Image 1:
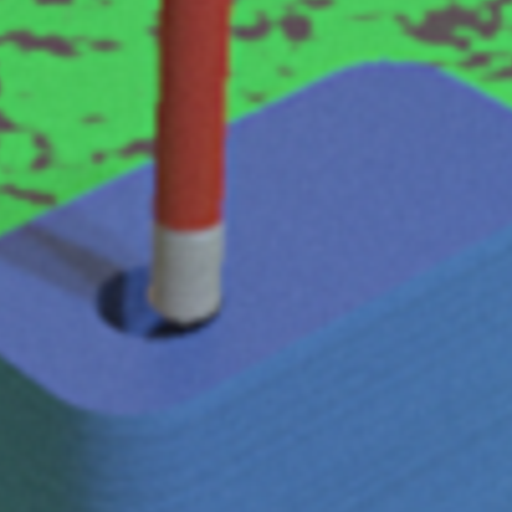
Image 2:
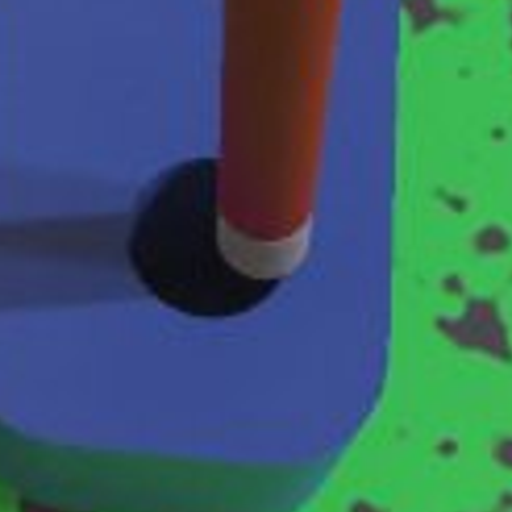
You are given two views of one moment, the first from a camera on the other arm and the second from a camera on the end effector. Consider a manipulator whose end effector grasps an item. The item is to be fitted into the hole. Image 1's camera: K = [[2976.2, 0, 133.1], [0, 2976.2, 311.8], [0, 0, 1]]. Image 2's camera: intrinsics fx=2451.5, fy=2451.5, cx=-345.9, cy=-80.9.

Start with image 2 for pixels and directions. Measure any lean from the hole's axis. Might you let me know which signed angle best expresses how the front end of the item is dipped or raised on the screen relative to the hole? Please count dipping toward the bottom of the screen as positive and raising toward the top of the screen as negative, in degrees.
+5°

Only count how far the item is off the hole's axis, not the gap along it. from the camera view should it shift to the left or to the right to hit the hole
to the left

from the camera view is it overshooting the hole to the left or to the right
to the right

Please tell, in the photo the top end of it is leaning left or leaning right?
left

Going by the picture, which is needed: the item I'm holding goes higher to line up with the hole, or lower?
higher

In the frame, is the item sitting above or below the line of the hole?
Below
